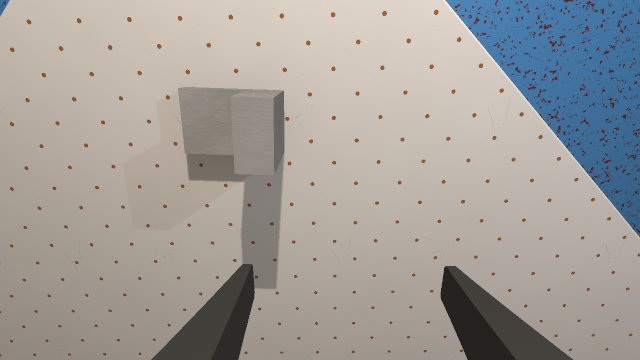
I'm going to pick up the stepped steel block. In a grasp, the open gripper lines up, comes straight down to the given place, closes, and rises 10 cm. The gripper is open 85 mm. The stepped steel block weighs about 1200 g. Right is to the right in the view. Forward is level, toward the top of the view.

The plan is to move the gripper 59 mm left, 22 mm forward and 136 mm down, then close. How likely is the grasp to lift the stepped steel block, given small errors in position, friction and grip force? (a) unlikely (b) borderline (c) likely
c
